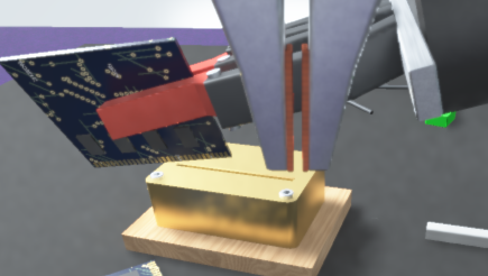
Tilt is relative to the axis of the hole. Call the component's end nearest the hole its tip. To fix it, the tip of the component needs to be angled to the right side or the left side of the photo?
It needs to be angled to the left side.
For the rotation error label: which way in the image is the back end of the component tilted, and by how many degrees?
Left, 14°
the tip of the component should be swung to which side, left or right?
left
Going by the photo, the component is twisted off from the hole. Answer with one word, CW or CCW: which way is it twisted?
CCW
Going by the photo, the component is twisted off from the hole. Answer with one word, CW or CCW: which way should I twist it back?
CW
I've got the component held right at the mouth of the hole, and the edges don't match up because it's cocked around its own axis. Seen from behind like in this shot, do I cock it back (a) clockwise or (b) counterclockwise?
a
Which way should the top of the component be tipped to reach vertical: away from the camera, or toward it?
away
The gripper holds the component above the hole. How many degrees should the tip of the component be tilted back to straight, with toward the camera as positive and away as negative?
+24°
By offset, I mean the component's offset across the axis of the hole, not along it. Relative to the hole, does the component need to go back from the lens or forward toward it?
Back from the lens, 24.0 mm.
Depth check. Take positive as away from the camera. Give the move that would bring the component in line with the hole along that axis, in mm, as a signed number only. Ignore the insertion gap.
+24.0
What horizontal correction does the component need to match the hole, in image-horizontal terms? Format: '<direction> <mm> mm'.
right 31.9 mm
